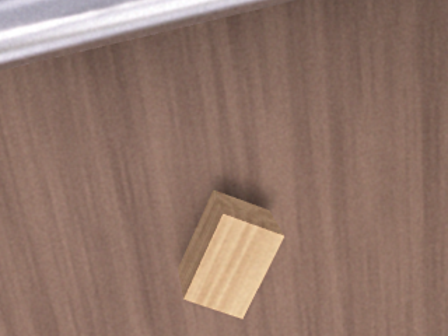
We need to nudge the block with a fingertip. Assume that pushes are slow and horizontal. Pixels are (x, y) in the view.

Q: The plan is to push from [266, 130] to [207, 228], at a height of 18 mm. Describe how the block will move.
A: It slides, and turns counterclockwise by about 20° (seen from above).
